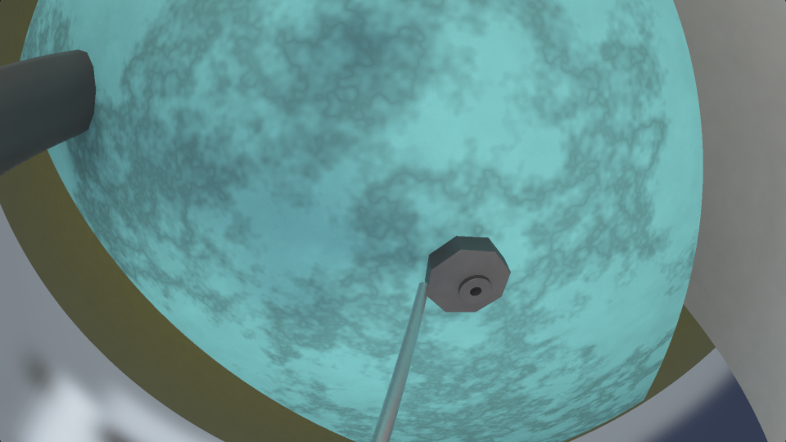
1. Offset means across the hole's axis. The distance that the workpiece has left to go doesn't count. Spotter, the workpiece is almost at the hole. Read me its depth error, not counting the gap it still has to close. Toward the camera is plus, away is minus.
+21 mm
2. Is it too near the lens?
Yes
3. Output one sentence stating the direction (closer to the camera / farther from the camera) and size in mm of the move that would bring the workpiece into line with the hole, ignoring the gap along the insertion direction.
Move it 21 mm farther from the camera.
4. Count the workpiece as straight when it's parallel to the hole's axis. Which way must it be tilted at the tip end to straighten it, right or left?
left
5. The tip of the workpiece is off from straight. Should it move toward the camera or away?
toward
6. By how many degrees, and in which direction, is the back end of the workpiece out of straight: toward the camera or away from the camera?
4°, toward the camera
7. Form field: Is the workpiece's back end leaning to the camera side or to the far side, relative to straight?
The back end leans 4° to the camera side.
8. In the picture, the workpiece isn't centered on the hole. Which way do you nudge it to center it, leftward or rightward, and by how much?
Rightward, 30 mm
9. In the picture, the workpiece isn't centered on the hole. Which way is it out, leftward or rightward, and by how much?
Leftward, 30 mm
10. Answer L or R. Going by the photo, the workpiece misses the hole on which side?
L
